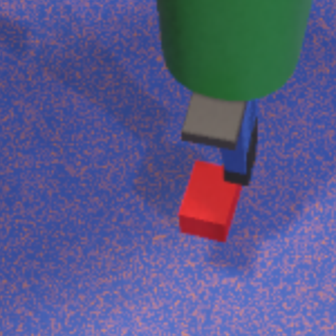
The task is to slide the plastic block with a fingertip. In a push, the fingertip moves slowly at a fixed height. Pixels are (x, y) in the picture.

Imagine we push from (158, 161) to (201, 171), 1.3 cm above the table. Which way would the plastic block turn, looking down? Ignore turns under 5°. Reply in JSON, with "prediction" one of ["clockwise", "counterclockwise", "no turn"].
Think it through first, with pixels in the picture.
In the picture, it goes mostly right.
The center of mass is at (210, 201). Projected to the push's height, it's at (210, 196).
The push's line passes above the center of mass.
Pushing right, above the center of mass, turns it clockwise.
Answer: {"prediction": "clockwise"}
